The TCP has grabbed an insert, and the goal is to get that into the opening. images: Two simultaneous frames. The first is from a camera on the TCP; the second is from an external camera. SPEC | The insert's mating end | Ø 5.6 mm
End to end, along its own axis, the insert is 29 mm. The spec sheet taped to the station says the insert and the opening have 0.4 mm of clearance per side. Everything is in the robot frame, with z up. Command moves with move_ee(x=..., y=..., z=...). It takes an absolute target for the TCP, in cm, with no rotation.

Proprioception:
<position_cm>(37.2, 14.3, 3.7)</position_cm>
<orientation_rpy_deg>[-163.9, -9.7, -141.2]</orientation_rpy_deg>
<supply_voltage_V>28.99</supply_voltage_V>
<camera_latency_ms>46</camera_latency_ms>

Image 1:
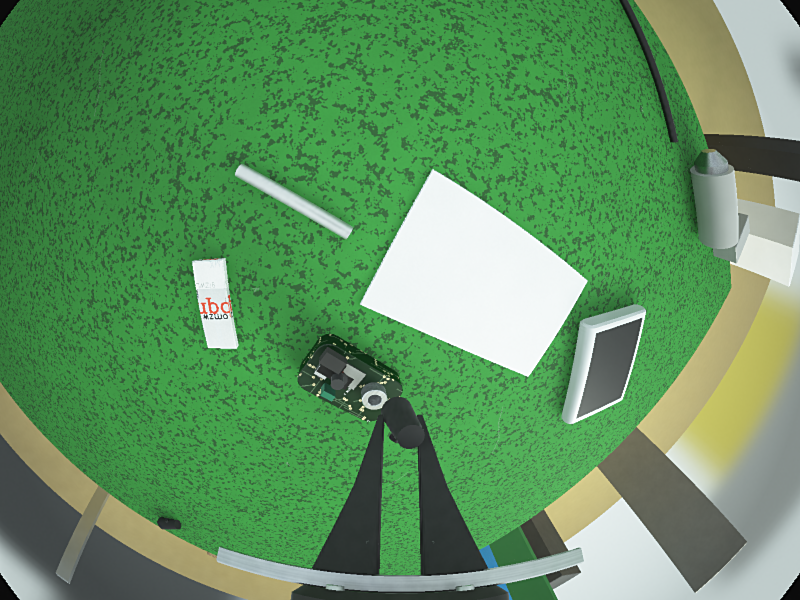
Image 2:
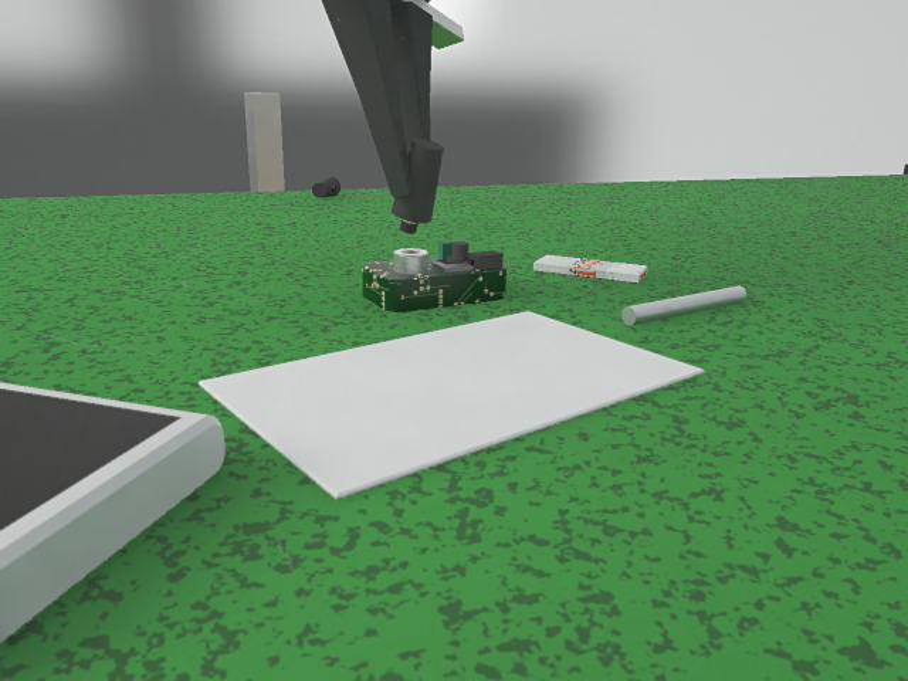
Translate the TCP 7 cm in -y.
move_ee(x=37.2, y=7.3, z=3.7)
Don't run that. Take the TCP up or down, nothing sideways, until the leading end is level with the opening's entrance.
move_ee(x=37.2, y=14.3, z=2.8)
